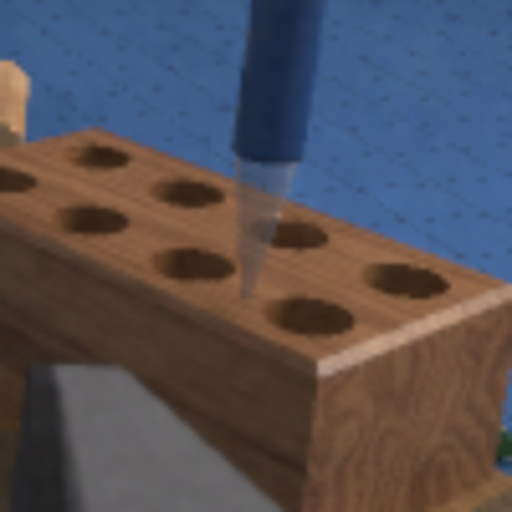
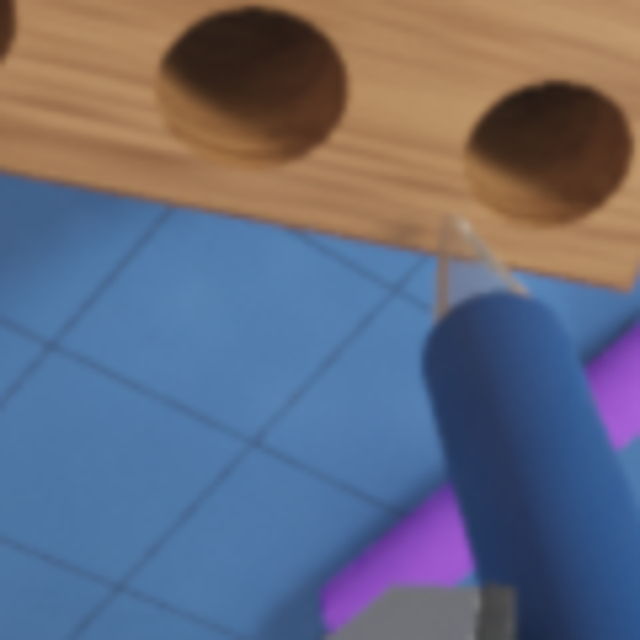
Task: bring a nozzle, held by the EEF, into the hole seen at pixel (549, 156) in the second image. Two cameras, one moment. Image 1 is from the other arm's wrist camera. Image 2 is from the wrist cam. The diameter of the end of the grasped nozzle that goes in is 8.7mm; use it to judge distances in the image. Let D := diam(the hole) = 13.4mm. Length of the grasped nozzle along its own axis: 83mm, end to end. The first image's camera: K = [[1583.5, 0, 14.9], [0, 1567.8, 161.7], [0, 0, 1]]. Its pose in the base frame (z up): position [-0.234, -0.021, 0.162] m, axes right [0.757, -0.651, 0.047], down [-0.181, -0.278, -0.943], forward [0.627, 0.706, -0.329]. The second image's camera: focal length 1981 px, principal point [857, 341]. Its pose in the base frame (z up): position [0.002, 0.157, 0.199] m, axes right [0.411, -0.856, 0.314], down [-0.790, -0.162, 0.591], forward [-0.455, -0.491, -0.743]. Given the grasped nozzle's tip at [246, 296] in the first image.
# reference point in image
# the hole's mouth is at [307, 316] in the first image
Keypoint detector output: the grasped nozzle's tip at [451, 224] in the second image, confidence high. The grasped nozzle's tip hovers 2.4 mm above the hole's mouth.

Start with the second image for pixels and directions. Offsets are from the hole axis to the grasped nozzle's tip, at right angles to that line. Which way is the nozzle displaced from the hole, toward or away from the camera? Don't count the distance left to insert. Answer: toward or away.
away
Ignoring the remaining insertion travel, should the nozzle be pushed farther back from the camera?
No.
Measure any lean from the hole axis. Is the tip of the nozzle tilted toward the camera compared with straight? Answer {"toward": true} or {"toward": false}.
{"toward": false}
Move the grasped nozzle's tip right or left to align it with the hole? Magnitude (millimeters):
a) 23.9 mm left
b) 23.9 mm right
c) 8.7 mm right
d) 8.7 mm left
c
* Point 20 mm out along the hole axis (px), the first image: [323, 185]
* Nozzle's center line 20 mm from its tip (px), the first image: [266, 160]
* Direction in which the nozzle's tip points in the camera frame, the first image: [-0.11, 0.97, 0.20]
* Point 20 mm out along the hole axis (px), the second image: [606, 306]
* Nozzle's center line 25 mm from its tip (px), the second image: [505, 384]
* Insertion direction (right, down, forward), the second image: [-0.31, -0.59, 0.74]
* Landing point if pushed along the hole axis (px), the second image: [446, 207]
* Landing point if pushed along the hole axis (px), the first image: [245, 311]
